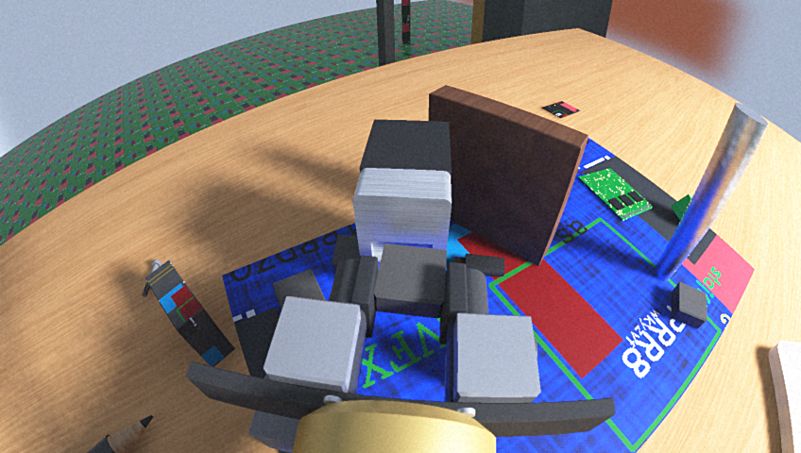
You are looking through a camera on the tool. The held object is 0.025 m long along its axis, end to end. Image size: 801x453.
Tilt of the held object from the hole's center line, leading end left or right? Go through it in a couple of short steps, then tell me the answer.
Leading end at (414,254)
20 mm back along its center line: (409,296)
If it were straight, that would be at (411,296)
The difference has a component of 2.3 px left
At about 2.8 px/mm, that's 2.3 / 2.8 = 0.8 mm
Its rear end leans asin(0.8 / 20) = 2° that way, so its leading end points right
Final answer: Right
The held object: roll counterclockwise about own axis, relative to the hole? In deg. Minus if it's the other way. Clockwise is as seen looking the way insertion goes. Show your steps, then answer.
Across its leading end, its midline runs from (387,251) to (442,257)
Matched to the hole, that would run from (387,252) to (442,256)
So it's rolled about 2° clockwise
Final answer: -2
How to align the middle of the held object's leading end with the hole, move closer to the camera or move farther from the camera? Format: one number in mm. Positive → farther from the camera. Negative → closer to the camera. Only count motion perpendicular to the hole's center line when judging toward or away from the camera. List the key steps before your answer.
Leading end at (414,254), hole at (401,253)
Gap along the axis ≈ 7.4 mm
Pushed straight in, it lands at (415,240)
Its miss has a component of 13.6 px closer to the camera
Scale that way ≈ 1.61 px/mm
Offset = 13.6 / 1.61 = 8.4 mm
Final answer: 8.4
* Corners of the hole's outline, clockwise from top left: (370,241), (432,244), (431,264), (372,261)
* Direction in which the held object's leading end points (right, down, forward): [0.13, -0.70, 0.71]
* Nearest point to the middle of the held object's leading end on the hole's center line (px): (400,266)
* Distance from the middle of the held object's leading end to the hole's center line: 10.0 mm
